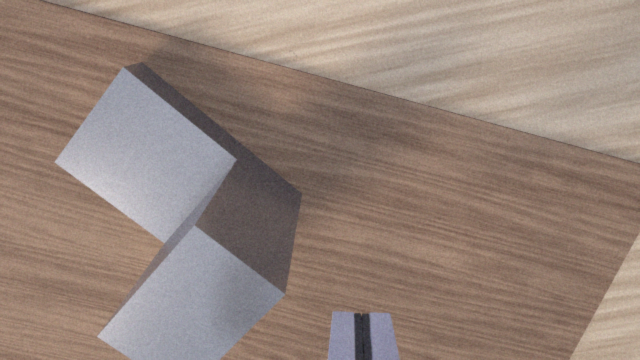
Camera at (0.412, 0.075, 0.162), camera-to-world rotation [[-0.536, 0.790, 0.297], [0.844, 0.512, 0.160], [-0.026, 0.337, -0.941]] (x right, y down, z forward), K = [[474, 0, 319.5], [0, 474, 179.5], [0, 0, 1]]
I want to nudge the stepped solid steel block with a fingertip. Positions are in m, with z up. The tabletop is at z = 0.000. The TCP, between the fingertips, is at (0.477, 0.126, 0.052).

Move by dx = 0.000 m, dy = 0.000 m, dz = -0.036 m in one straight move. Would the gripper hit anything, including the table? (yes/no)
no
